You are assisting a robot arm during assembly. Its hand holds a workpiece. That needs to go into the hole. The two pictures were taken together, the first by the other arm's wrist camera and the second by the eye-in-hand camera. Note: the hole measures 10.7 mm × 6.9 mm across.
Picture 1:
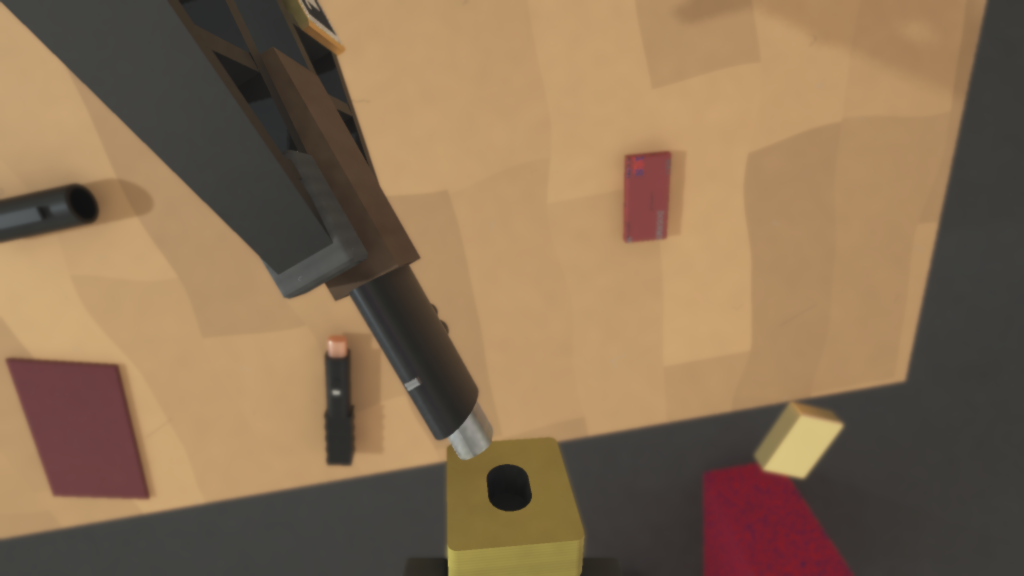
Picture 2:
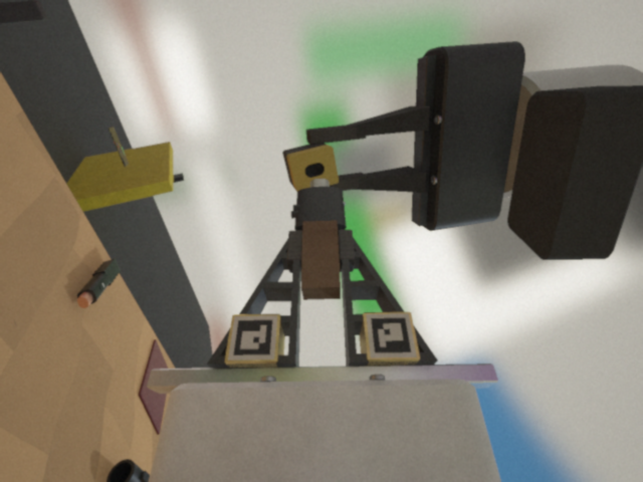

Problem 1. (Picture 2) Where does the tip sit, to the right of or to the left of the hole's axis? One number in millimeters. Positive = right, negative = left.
0.6

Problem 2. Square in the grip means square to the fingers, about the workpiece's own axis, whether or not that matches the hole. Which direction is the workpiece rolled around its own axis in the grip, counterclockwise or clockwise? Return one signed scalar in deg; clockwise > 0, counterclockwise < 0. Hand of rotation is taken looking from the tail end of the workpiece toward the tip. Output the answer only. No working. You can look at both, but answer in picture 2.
-2

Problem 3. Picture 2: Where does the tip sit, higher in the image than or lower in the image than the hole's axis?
lower

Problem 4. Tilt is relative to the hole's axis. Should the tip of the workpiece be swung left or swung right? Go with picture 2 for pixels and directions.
It should be swung left.

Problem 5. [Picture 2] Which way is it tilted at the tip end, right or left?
right

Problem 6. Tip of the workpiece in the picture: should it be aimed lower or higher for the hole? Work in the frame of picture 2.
lower

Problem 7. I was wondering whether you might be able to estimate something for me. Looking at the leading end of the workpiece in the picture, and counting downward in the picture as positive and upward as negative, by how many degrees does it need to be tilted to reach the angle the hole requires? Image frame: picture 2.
+30°

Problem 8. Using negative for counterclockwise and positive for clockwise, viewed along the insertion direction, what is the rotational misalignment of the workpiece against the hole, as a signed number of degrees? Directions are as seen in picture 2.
+5°

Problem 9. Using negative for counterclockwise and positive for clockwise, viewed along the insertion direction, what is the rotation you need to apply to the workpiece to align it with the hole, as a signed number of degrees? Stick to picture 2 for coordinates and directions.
-5°
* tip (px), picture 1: (477, 444)
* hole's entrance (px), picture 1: (508, 486)
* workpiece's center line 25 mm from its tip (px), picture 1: (396, 303)
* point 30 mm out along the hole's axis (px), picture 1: (509, 317)
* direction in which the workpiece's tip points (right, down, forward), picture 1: [0.48, 0.87, 0.09]
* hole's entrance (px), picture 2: (314, 170)
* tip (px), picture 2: (319, 182)
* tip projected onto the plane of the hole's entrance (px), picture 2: (315, 179)
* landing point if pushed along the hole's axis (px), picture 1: (478, 487)

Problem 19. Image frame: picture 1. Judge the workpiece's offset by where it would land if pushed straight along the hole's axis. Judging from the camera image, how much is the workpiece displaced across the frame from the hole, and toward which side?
4.8 mm toward the left
